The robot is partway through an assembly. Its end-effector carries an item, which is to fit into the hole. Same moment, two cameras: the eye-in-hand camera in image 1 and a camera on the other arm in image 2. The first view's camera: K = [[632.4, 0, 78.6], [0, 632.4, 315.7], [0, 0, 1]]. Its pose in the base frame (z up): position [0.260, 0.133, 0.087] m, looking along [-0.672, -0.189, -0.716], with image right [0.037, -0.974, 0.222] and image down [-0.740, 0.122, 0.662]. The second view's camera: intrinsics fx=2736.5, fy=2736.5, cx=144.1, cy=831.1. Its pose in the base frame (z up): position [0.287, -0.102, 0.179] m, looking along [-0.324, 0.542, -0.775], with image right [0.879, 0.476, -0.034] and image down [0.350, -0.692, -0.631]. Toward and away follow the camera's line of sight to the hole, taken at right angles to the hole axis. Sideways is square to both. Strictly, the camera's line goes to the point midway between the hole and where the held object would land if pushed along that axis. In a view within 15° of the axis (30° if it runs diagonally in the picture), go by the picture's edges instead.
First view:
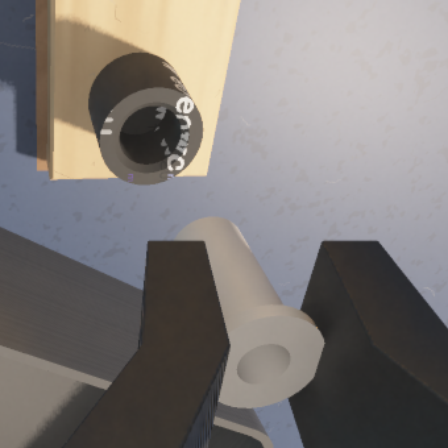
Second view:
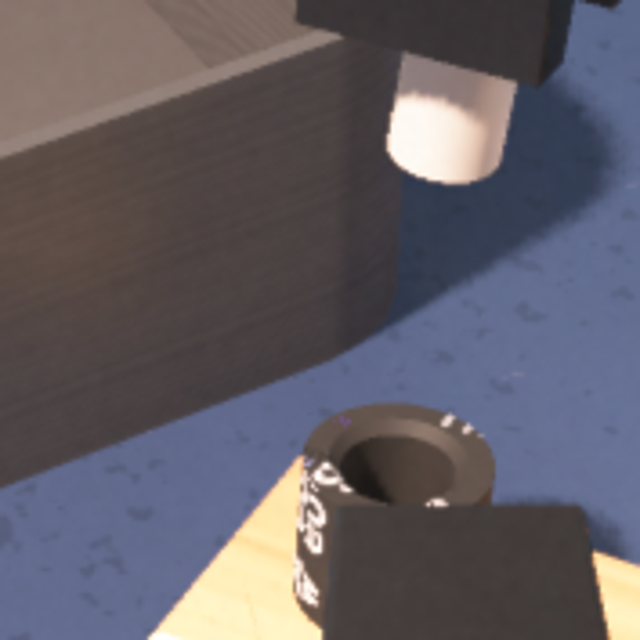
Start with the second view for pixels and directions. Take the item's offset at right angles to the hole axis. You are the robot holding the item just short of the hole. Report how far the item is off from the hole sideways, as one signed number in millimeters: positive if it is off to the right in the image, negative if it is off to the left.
+1.2 mm
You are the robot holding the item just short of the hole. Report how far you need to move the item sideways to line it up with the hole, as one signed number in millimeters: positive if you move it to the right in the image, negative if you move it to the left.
-1.2 mm
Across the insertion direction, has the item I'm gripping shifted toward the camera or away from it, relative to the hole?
It has shifted toward the camera.
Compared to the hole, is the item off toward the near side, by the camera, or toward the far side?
Toward the near side, 0.9 mm.
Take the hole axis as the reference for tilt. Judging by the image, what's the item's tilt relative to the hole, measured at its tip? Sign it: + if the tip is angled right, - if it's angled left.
-4°
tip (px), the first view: (206, 248)
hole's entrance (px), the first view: (151, 139)
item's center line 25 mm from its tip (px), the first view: (263, 363)
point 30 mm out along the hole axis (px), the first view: (189, 228)
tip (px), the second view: (444, 150)
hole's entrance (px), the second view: (398, 460)
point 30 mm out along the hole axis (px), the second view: (424, 212)
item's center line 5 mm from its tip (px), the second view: (453, 103)
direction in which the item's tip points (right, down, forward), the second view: [-0.09, 0.68, 0.73]
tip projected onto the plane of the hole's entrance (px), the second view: (409, 467)
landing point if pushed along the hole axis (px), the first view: (154, 131)
